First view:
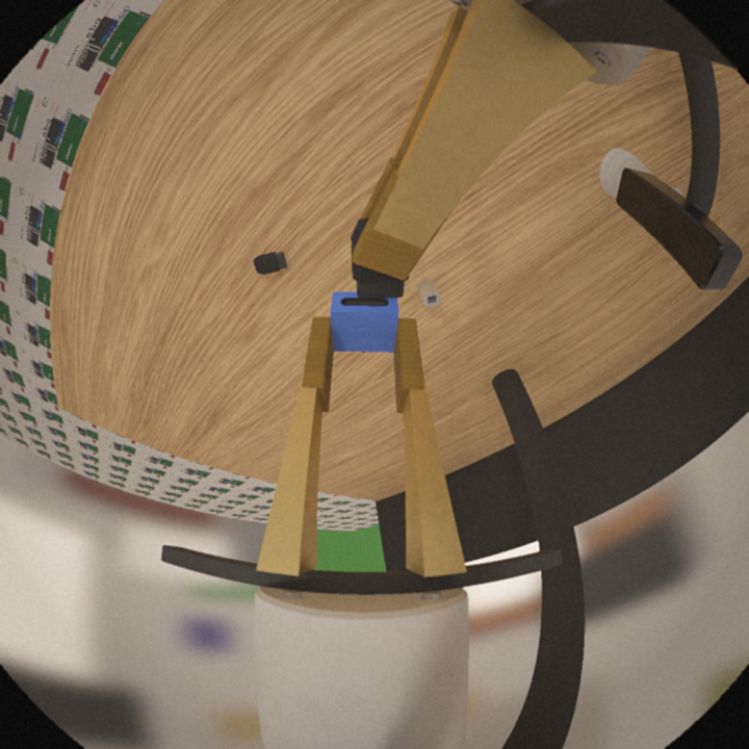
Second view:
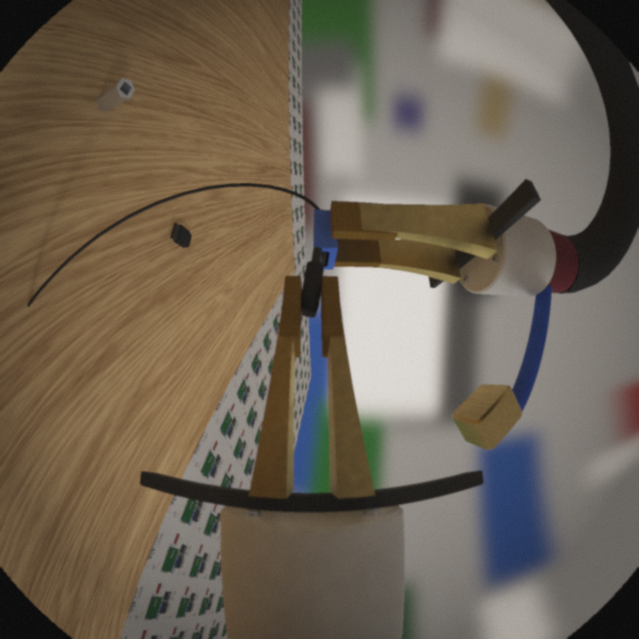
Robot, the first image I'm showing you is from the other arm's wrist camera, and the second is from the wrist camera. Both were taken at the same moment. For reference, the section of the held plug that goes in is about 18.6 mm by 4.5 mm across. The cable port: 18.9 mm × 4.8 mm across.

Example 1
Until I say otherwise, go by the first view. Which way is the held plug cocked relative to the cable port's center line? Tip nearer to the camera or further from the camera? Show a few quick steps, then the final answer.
If it were straight, the held plug would be seen about 50° from end-on
It's seen about 58° from end-on
Its tail end leans 58 - 50 = 8° further from the camera, so its tip points nearer to the camera
So: Nearer
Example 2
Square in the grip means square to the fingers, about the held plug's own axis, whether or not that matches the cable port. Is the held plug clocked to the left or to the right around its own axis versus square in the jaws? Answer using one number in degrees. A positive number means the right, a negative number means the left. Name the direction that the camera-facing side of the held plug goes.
2
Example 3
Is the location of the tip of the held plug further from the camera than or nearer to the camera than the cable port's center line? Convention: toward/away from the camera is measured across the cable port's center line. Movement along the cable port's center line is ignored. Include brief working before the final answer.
The first view: tip at (380, 295), cable port at (364, 301)
The second view: tip at (317, 255), cable port at (324, 259)
Let g be the gap along the axis, d the offset away from the first view's camera, and s the offset to the right in the first view
s ≈ 5.9 mm
In the first view it looks 2.9 mm out along the axis: 0.75 g + 0.67 d - 0.02 s = 2.9
In the second view it looks -3.3 mm across the axis (right is positive): -1.0 d + 0.09 s = -3.3
Solving: g = 0.6 mm, d = 3.8 mm
So: Further
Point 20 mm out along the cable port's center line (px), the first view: (365, 259)
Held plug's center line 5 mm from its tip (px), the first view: (380, 284)
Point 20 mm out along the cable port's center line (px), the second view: (324, 294)
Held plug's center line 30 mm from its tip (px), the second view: (308, 311)
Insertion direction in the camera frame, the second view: [0.00, -0.97, 0.23]
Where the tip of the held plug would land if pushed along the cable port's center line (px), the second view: (317, 254)
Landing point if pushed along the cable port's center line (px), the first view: (380, 296)
